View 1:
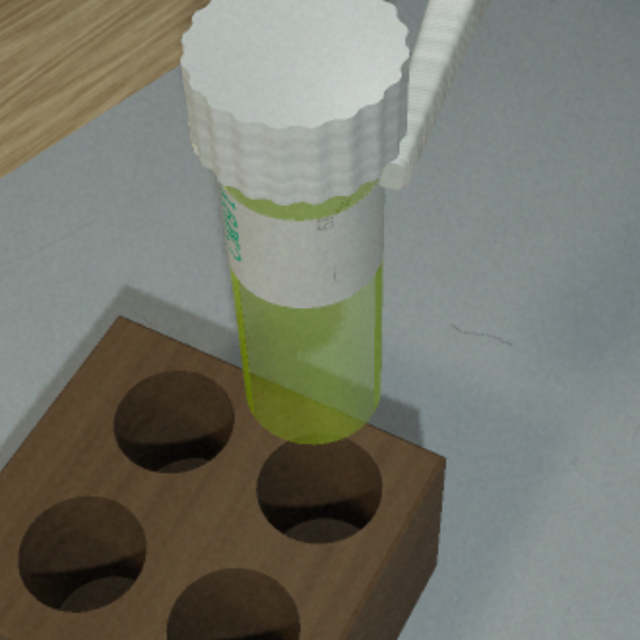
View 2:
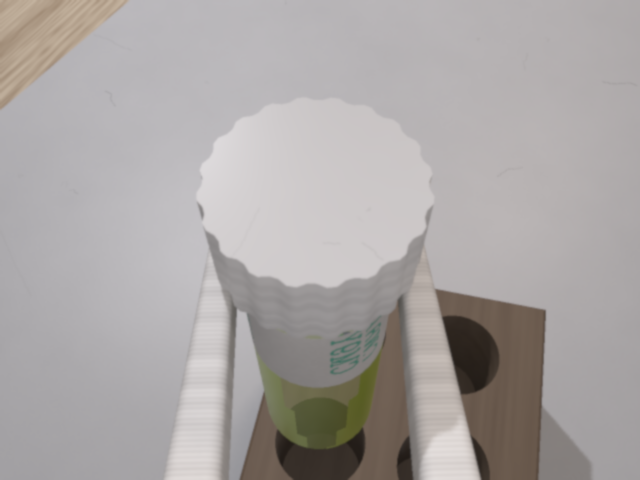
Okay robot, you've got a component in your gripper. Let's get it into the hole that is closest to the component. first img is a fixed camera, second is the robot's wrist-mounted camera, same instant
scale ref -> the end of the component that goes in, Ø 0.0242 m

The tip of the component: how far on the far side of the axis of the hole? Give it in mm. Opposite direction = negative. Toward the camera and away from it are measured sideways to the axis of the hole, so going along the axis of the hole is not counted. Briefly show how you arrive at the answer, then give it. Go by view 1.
View 1: leading end at (313, 389), hole at (319, 487)
View 2: leading end at (319, 397), hole at (320, 441)
Let g be the gap along the axis, d the offset away from view 1's camera, and s the offset to the right in view 1
s ≈ -0.1 mm
In view 1 it looks 17.4 mm out along the axis: 0.49 g + 0.87 d = 17.4
In view 2 it looks 9.8 mm out along the axis: 0.26 g - 0.92 d - 0.29 s = 9.8
Solving: g = 36.2 mm, d = -0.4 mm
Final answer: -0.4
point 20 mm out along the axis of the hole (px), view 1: (316, 434)
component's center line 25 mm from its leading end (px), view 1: (308, 305)
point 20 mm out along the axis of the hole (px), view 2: (319, 419)
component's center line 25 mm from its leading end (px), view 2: (318, 355)
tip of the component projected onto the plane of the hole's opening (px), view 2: (320, 440)
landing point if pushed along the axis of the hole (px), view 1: (318, 488)
